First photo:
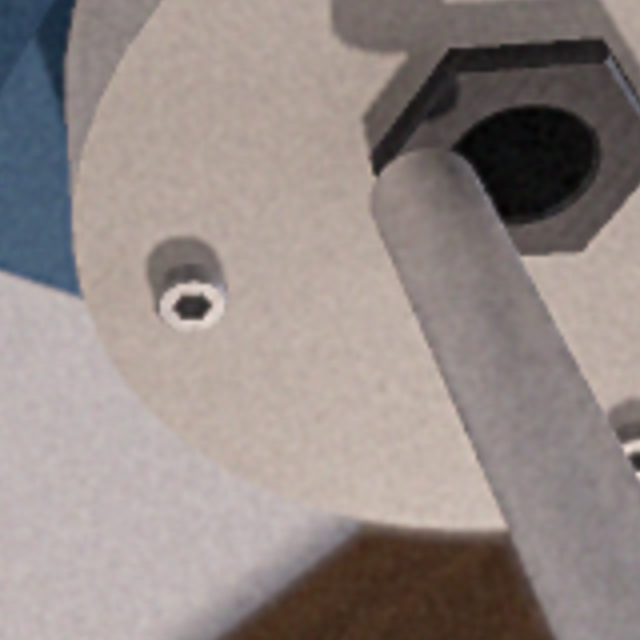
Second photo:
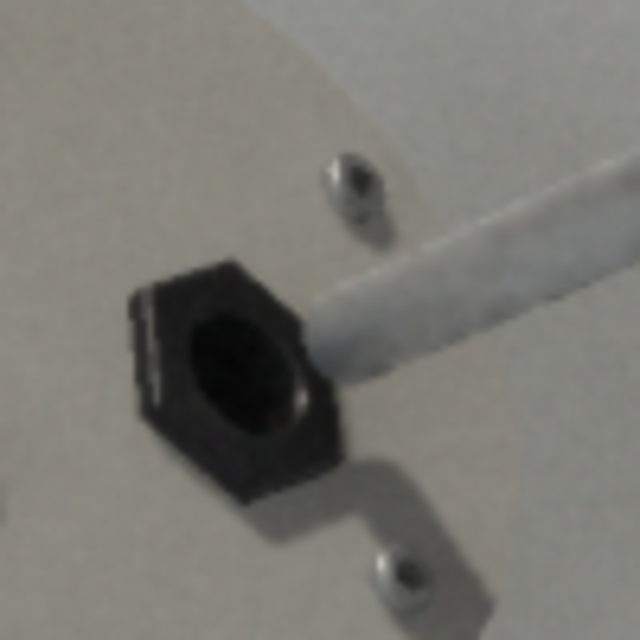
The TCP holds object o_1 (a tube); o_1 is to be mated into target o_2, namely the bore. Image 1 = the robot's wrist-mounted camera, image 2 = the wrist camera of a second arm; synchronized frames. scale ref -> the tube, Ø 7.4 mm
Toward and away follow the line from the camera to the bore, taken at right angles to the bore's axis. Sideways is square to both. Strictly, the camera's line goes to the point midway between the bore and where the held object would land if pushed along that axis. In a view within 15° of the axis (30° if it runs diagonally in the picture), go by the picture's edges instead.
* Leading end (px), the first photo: (424, 196)
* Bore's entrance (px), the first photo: (521, 166)
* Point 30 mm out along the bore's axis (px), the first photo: (627, 496)
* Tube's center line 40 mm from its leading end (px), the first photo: (614, 590)
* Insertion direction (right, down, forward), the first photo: [-0.02, -0.66, 0.75]
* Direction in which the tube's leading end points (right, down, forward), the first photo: [-0.08, -0.51, 0.85]
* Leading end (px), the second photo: (341, 339)
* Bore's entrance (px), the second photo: (247, 372)
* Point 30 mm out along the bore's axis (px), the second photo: (505, 176)
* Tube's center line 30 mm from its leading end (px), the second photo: (616, 215)
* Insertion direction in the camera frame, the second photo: [-0.62, 0.39, 0.68]
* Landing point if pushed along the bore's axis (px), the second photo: (314, 359)
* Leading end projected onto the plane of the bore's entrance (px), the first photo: (416, 166)

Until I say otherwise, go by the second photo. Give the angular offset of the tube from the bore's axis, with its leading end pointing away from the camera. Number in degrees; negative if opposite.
6

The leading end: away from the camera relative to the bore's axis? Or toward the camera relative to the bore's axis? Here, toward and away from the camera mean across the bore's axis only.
Away

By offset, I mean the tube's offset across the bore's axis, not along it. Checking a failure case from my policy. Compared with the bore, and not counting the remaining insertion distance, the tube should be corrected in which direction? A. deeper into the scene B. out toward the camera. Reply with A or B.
B

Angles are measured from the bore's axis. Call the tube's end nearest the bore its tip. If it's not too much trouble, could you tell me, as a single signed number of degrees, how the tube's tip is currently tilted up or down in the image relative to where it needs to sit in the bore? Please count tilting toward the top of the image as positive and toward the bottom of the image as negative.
+9°

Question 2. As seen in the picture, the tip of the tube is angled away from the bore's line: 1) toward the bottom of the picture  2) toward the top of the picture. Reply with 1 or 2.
2

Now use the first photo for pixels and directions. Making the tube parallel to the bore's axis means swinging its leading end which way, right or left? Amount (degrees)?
Right, 6°

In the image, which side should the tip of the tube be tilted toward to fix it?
Right
